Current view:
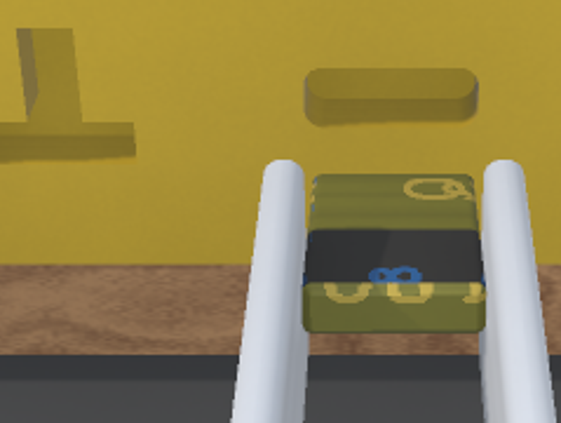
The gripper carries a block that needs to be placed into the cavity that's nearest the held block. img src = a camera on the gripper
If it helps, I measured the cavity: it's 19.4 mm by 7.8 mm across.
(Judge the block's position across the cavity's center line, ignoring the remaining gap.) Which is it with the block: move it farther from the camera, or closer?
Move it closer to the camera, 4 mm.
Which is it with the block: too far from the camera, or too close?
Too far from the camera, 4 mm.
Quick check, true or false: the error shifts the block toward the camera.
False
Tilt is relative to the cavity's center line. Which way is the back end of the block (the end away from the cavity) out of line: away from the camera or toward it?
Toward it
